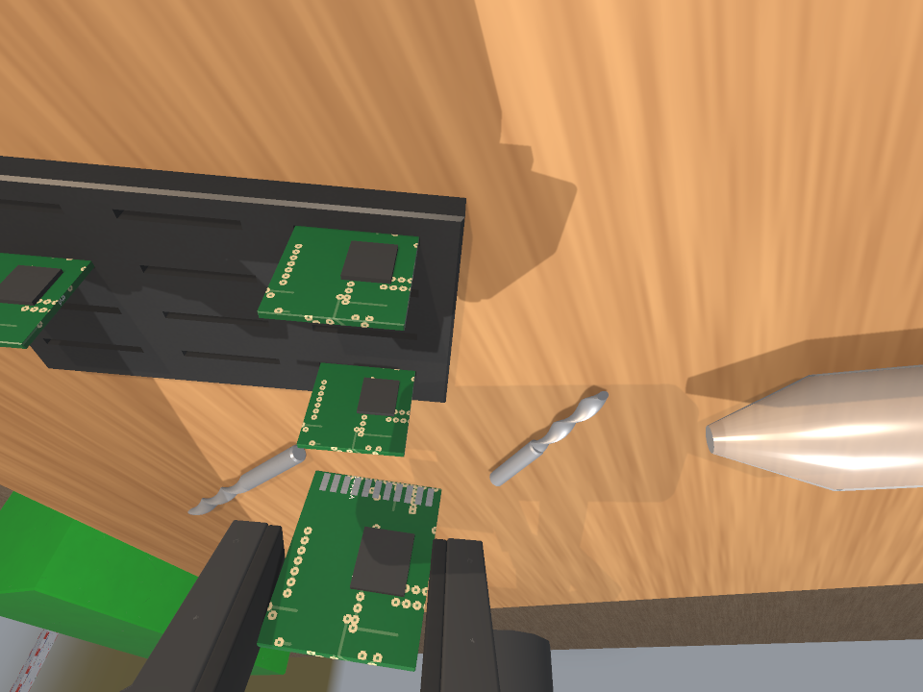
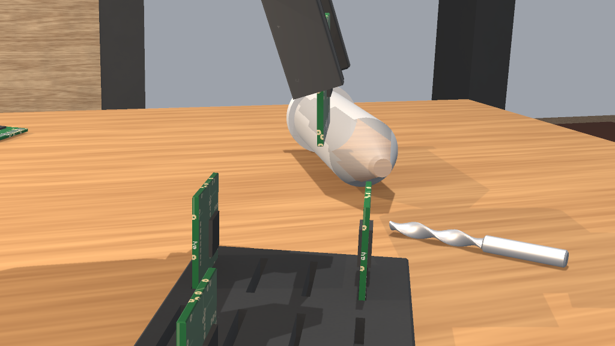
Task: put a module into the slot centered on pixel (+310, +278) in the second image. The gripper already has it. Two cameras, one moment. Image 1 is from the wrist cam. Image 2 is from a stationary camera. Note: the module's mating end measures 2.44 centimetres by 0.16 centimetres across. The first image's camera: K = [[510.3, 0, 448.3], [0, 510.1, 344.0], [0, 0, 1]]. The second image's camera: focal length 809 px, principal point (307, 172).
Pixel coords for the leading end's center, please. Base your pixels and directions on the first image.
(378, 481)
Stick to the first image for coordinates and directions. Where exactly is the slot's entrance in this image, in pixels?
(365, 332)
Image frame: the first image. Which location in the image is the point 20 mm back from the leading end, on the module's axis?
(352, 589)
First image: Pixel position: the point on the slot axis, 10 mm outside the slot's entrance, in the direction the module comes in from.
(357, 364)
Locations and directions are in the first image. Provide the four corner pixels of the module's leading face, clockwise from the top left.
(316, 469), (442, 488), (441, 492), (316, 474)
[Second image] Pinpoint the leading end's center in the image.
(323, 134)
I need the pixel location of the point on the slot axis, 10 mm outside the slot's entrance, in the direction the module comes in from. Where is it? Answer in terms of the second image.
(311, 242)
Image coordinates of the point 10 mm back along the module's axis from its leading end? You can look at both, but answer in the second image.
(323, 96)
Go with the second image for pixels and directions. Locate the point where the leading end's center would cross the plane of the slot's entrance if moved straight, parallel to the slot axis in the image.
(318, 266)
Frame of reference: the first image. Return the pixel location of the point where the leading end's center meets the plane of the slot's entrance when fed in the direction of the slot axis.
(402, 340)
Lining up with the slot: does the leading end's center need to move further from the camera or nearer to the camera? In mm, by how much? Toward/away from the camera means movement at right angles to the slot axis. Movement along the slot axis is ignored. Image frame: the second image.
8.7 mm nearer
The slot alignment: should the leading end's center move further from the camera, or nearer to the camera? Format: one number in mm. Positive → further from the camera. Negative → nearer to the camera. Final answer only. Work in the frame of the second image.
-8.7
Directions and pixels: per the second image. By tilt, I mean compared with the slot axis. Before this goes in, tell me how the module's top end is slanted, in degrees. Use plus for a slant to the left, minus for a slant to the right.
+2°
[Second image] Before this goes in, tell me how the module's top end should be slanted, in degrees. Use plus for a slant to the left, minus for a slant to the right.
-2°
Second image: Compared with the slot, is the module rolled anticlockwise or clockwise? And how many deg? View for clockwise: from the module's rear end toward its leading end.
0 degrees
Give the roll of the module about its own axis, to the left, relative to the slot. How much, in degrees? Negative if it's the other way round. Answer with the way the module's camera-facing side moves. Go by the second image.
0
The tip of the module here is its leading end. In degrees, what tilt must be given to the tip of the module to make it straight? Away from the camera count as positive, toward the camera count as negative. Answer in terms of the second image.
-4°
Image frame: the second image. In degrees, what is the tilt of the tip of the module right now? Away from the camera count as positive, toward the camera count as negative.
+4°
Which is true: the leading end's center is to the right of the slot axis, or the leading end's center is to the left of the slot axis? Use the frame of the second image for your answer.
Right
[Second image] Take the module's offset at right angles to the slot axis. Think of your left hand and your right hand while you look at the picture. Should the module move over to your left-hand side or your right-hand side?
It should move over to the left-hand side.
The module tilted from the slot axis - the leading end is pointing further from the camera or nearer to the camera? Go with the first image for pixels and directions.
Further
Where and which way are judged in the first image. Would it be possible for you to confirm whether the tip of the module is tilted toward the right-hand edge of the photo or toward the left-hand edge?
It is tilted toward the right-hand edge.
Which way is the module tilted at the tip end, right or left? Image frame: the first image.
Right
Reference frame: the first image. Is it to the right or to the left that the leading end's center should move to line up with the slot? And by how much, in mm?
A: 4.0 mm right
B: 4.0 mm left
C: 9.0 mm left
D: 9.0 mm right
C
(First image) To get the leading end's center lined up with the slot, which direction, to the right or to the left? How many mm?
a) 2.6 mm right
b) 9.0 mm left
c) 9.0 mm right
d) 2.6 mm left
b
